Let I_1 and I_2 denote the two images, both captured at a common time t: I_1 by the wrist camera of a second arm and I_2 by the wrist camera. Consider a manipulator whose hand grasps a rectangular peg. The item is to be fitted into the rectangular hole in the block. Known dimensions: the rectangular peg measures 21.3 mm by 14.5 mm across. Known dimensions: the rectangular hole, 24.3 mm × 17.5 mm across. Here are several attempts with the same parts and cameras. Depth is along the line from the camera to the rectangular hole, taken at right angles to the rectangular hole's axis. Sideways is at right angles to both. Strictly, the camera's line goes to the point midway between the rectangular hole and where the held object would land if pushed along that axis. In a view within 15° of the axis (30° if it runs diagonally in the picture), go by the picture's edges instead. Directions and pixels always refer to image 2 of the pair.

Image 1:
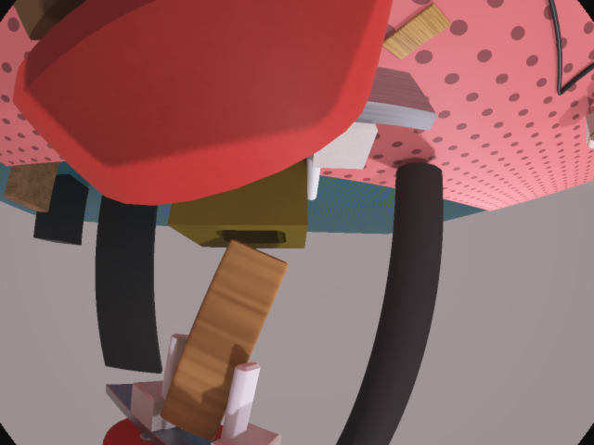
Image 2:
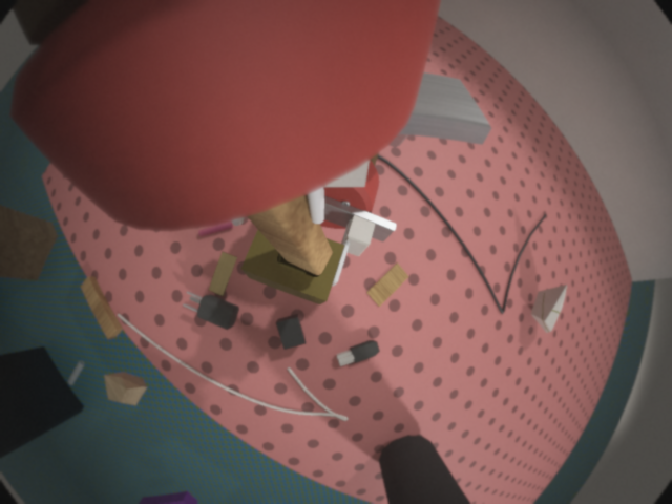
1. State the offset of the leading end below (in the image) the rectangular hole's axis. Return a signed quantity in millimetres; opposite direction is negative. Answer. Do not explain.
1.4
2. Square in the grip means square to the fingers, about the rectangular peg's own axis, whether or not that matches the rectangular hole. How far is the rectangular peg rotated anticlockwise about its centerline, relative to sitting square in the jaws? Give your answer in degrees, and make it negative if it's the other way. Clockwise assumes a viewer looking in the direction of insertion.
-28
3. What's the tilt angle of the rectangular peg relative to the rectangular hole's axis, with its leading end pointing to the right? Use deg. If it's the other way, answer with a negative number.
20
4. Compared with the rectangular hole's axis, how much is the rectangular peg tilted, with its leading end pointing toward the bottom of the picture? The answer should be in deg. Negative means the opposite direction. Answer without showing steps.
8
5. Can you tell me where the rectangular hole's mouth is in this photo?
(302, 255)
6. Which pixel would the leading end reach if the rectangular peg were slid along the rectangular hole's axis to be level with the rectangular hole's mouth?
(307, 258)

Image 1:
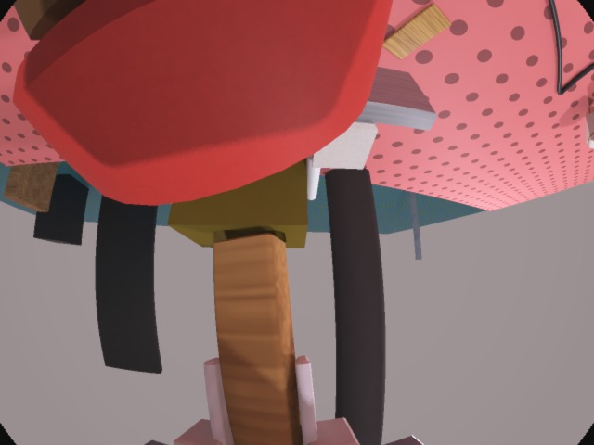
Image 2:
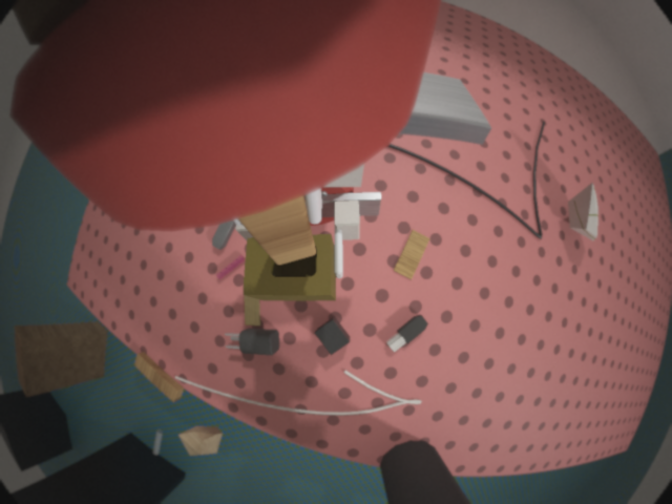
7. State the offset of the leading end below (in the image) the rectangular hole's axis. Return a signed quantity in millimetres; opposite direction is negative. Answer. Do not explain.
-6.1
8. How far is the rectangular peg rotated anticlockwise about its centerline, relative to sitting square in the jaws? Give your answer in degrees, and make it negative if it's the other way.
16
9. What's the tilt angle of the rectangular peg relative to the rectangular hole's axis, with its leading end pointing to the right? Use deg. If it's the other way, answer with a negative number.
-5
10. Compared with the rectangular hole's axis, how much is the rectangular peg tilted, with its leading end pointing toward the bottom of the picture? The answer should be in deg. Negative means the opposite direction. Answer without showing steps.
0
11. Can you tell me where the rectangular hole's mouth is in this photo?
(293, 260)
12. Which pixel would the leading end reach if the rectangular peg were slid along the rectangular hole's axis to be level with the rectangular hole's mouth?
(294, 249)

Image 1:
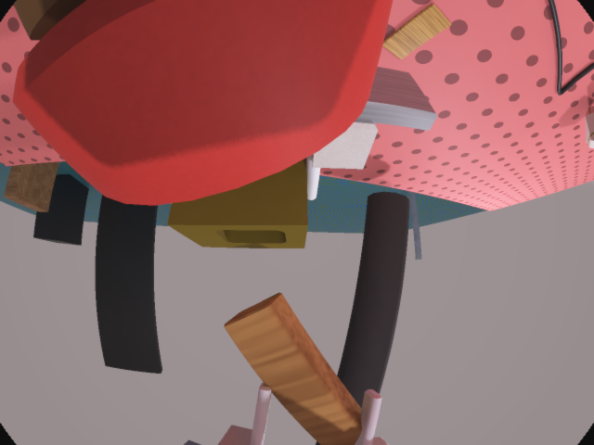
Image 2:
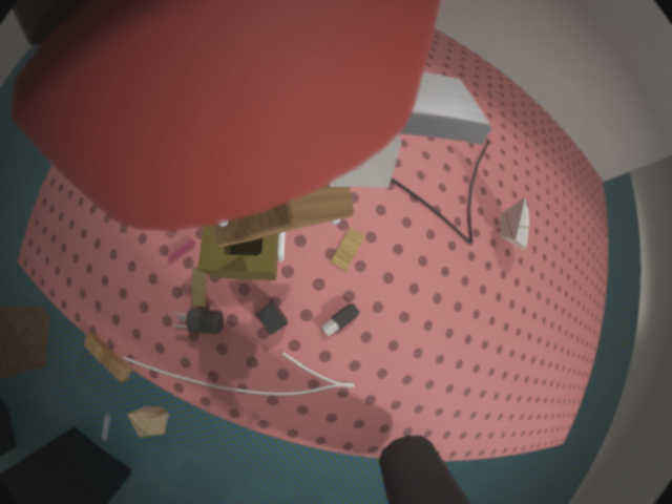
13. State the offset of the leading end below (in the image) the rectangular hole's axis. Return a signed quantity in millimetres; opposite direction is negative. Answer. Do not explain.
1.9
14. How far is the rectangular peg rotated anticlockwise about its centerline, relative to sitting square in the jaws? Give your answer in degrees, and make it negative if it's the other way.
14
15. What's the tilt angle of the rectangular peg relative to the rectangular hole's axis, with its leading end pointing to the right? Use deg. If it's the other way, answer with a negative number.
-31
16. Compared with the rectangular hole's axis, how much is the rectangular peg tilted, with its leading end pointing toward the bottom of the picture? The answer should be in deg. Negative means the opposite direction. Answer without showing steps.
-10
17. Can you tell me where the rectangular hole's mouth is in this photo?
(243, 241)
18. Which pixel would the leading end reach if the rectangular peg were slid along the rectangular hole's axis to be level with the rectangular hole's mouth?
(243, 244)

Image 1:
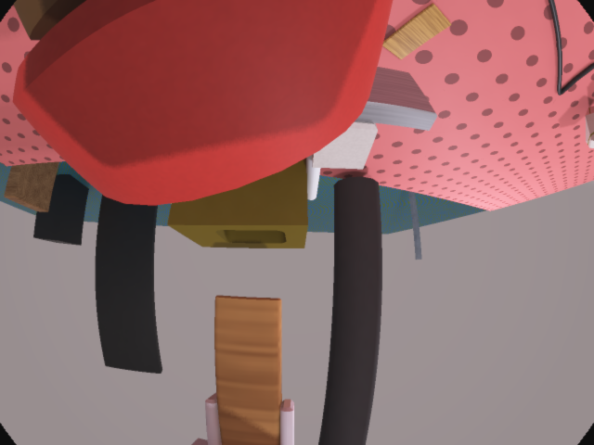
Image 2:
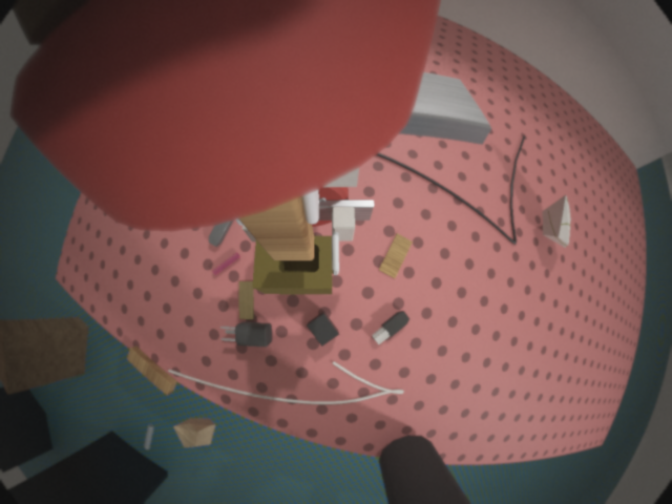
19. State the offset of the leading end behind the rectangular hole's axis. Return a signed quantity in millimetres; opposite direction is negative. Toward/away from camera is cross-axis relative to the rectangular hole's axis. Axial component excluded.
0.0
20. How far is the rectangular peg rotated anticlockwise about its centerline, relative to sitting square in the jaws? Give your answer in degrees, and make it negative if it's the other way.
0
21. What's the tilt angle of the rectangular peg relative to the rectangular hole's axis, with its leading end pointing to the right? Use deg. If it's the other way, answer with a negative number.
0
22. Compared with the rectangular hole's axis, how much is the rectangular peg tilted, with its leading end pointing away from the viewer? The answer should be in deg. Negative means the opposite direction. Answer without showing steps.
0
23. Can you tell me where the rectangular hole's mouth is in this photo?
(298, 258)
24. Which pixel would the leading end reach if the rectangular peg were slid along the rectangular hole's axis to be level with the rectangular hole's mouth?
(298, 258)

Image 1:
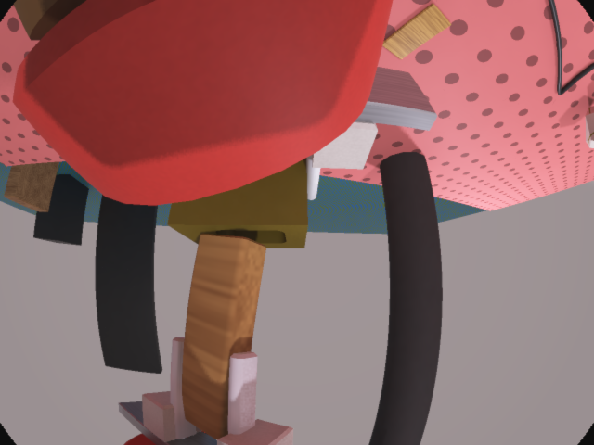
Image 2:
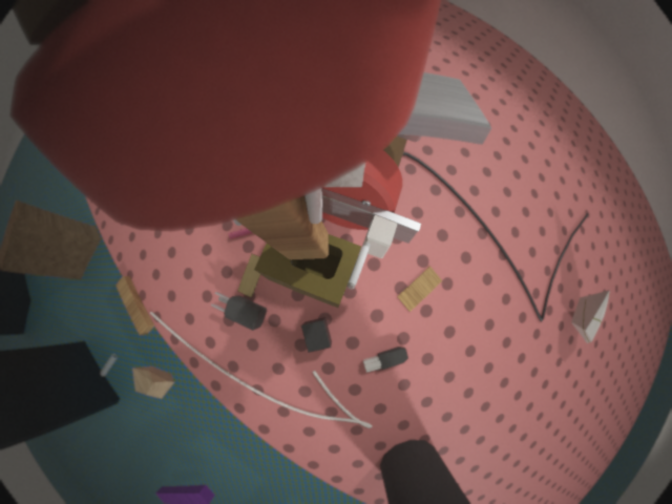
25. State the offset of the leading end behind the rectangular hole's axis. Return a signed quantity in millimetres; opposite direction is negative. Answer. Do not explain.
6.6
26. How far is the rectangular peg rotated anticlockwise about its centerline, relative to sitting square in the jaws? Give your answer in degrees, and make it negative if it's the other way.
0
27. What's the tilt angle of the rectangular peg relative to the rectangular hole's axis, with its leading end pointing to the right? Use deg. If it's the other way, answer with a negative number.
9
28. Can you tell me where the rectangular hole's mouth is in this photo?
(316, 256)
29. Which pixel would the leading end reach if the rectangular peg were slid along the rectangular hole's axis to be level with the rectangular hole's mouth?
(308, 246)
